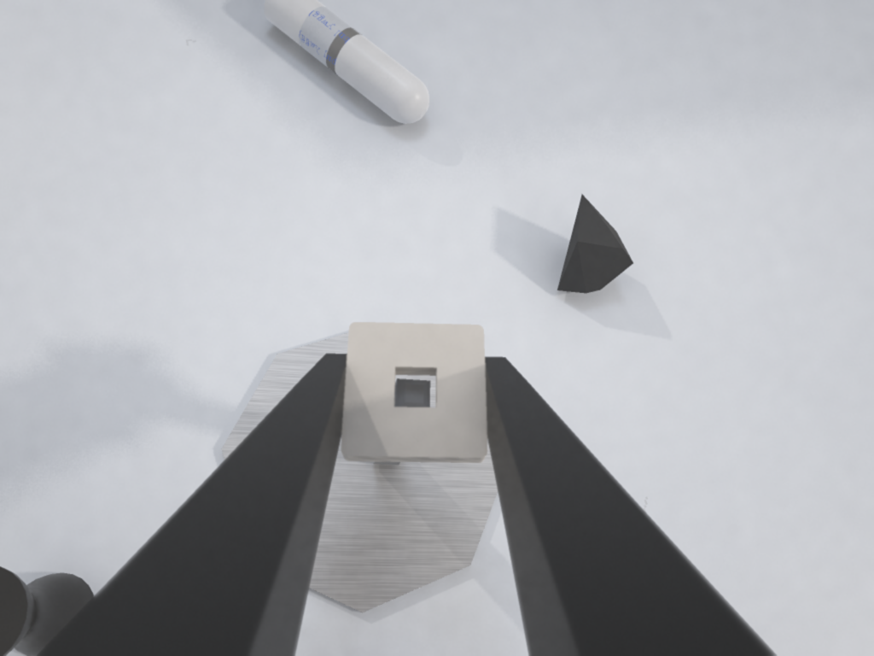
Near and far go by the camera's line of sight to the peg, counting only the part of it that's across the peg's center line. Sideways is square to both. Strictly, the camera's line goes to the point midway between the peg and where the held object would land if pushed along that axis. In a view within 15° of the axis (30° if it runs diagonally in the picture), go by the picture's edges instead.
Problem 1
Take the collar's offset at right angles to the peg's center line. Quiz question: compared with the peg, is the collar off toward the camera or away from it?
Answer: Toward it
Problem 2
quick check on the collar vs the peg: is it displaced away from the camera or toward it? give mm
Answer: toward the camera, 1 mm
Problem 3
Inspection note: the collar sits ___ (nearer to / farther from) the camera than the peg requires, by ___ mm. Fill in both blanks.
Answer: Nearer to, 1 mm
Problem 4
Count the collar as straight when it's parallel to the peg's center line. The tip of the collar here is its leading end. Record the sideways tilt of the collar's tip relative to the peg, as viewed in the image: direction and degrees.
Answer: Right, 7°
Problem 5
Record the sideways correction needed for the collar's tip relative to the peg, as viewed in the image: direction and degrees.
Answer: Left, 7°
